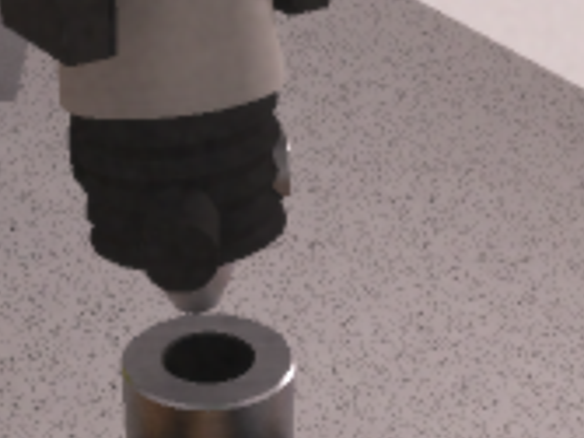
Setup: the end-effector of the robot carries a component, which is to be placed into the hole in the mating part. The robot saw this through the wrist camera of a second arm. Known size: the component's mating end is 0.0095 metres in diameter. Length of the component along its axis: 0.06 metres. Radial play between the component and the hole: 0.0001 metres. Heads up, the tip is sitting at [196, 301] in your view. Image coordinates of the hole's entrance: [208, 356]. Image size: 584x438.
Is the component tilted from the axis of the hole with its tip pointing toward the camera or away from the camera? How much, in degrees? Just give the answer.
toward, 1°
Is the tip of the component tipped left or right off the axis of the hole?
right
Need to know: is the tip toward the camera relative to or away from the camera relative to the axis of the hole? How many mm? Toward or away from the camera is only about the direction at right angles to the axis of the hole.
away, 1.7 mm
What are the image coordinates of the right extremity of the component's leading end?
[220, 299]
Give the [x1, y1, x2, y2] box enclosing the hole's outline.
[163, 333, 252, 381]
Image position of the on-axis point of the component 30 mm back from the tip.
[164, 23]
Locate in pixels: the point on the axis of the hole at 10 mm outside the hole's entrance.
[206, 276]
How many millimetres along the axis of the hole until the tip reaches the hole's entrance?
6.0 mm
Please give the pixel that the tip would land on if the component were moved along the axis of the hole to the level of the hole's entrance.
[197, 348]
